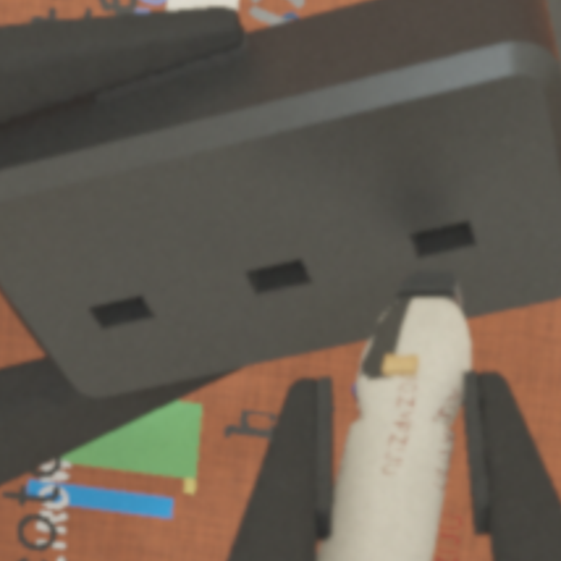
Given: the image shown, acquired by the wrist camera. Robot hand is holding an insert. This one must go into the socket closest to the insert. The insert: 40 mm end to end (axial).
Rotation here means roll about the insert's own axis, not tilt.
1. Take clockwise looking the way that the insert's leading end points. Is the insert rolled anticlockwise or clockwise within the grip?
anticlockwise
